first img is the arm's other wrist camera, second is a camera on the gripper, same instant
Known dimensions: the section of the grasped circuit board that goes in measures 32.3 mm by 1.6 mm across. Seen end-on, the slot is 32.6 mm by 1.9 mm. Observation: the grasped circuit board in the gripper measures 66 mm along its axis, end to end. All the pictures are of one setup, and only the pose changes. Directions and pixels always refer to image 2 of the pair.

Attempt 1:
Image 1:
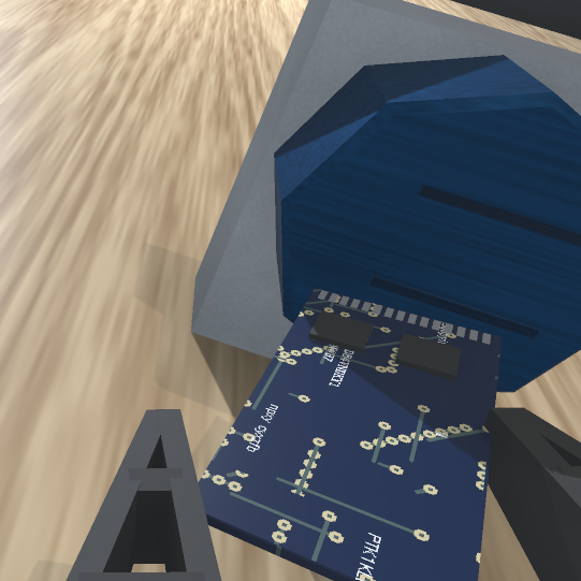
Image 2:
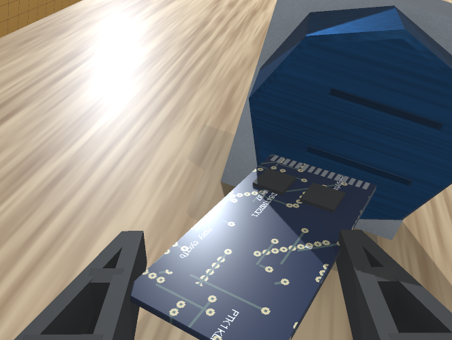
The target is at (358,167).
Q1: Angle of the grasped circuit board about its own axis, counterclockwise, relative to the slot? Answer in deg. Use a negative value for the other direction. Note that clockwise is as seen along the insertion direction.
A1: 15

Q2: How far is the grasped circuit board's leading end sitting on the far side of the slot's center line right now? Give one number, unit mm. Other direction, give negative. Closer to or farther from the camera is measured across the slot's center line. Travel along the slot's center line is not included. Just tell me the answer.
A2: -3.5

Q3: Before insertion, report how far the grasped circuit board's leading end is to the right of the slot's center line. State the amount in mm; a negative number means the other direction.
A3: -11.0
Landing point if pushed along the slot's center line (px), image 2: (321,156)
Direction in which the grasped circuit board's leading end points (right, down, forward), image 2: [0.52, -0.31, 0.80]

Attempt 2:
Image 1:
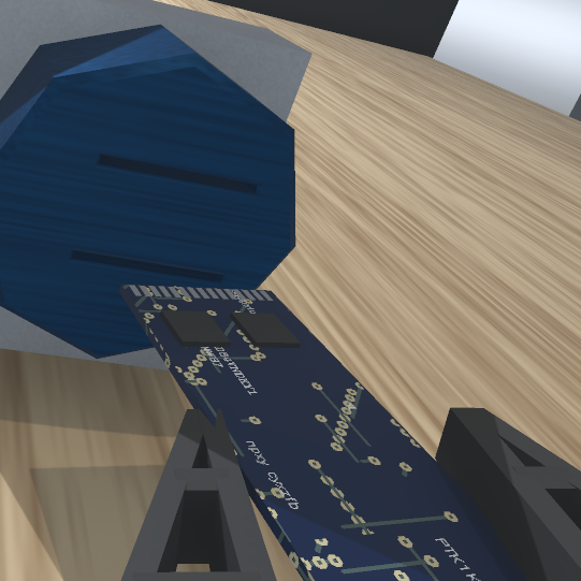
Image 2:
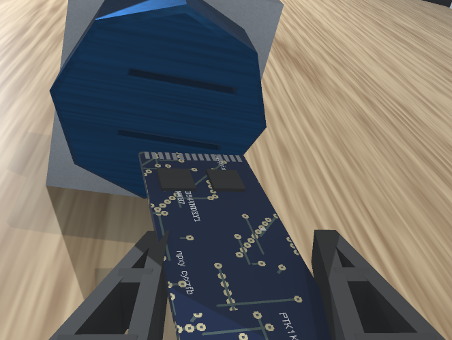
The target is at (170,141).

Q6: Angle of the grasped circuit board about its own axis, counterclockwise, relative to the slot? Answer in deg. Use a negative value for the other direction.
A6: 2

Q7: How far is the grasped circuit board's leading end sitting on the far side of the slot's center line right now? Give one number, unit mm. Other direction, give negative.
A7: -1.0

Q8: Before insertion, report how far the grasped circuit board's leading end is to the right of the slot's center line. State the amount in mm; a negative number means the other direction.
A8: 6.6
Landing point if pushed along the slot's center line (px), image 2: (190,136)
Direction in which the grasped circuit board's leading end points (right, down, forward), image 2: [-0.28, -0.43, 0.86]
